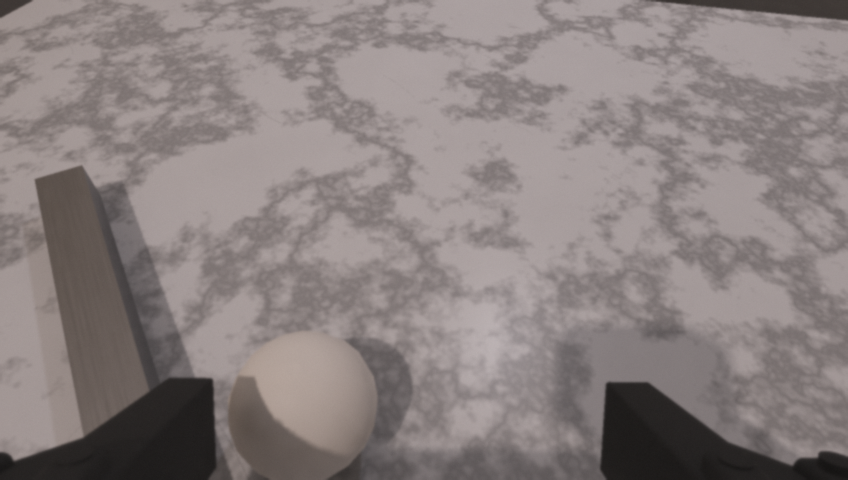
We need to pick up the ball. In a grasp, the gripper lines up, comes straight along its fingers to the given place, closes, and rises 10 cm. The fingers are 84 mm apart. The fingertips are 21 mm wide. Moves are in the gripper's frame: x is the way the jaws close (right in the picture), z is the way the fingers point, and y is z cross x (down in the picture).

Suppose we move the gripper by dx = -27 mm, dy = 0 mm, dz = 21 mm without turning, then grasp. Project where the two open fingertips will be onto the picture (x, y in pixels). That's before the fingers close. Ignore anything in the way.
(140, 380) and (467, 383)

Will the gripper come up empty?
No.

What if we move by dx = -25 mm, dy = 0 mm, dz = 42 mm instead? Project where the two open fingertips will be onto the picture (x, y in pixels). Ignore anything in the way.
(185, 354) and (467, 357)

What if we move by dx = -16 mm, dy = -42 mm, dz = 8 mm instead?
(149, 223) and (529, 229)

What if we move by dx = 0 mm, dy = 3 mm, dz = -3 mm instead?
(209, 443) and (607, 446)

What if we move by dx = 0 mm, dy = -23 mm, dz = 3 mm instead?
(216, 316) and (603, 321)

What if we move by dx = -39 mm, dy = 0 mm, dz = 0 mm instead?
(28, 422) and (422, 425)

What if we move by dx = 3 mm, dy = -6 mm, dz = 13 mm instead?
(248, 376) and (597, 379)

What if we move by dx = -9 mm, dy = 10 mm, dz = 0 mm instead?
(173, 468) and (557, 470)
